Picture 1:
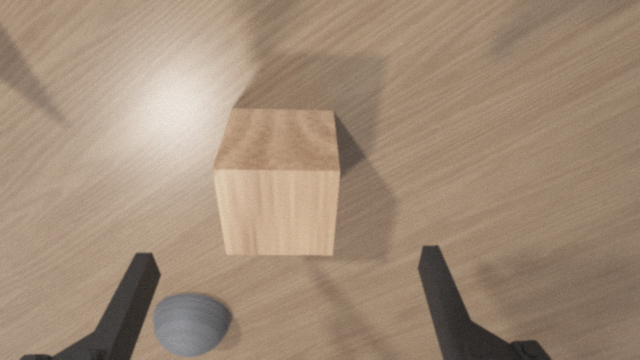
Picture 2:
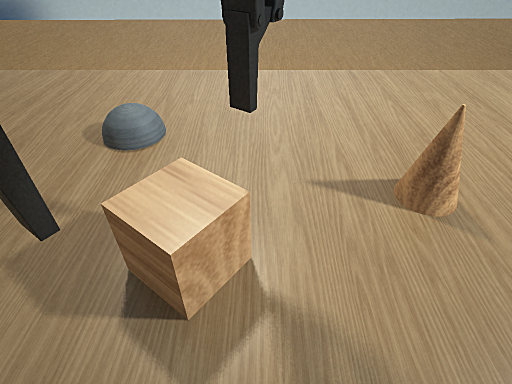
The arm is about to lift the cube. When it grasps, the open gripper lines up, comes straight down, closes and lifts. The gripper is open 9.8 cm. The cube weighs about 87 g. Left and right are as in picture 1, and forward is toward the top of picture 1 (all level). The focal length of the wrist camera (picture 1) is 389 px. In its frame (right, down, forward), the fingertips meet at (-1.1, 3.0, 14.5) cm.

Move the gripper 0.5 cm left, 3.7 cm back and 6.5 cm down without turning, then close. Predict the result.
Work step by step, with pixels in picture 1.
Open fingertips: (200, 216) and (374, 211)
Their height above the table: 2.1 cm
Way in: clear.
The fingers overlap it by 3.2 cm from their tips.
Width at the pads: 5.2 cm
Once gripped, the pads press on it head-on.
Weight: about 87 g
Center of mass: (281, 180), 2.6 cm horizontally from the middle of where it's gripped
The pads can hold that.
Answer: It's held firmly, and lifts cleanly.
